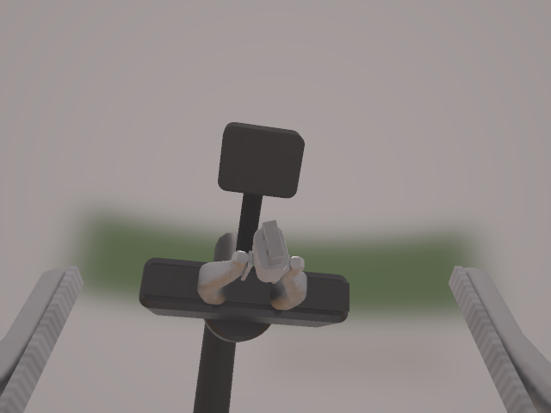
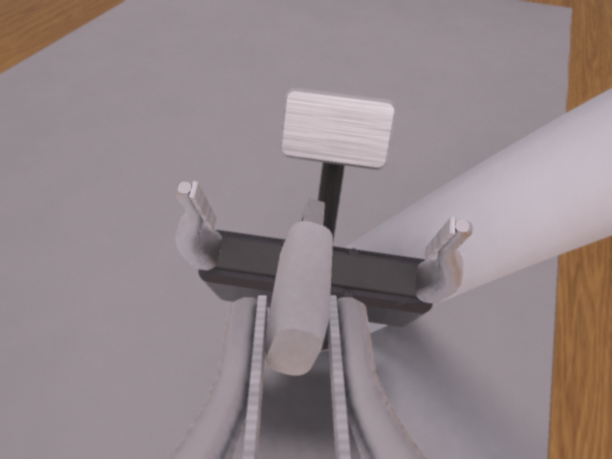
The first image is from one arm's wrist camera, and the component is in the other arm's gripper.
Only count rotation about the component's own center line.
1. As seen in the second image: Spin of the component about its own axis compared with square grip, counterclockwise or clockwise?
Clockwise
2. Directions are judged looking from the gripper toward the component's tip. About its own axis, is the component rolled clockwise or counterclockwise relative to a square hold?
Clockwise
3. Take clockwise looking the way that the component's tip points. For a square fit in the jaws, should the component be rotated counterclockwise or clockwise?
Counterclockwise
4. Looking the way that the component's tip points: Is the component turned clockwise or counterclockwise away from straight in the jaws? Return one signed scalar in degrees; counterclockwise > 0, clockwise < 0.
-17
